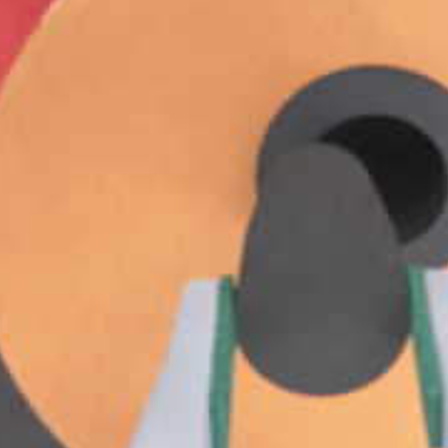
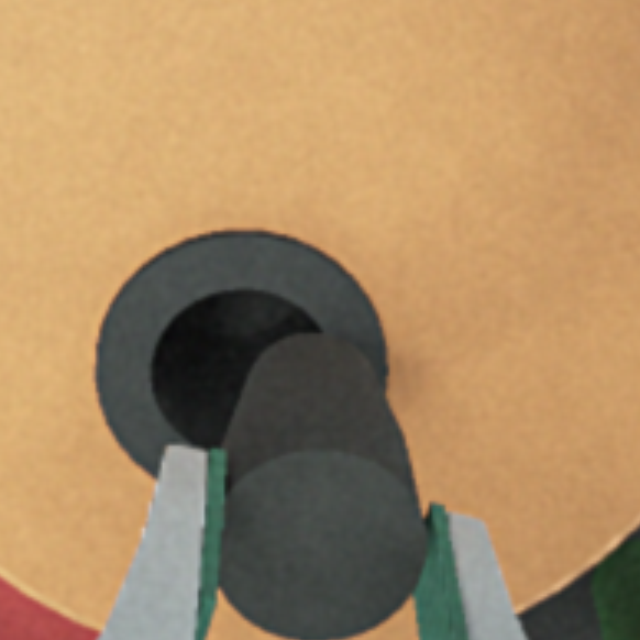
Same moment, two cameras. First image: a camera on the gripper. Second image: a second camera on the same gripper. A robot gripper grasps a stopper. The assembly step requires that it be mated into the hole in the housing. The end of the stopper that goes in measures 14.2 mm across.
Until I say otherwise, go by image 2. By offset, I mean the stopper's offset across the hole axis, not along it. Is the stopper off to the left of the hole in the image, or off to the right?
It's off to the right.
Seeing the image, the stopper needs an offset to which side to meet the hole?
The left
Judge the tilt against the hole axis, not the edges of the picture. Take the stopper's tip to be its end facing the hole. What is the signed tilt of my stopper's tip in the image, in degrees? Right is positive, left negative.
2°
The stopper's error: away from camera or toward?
Away from the camera.
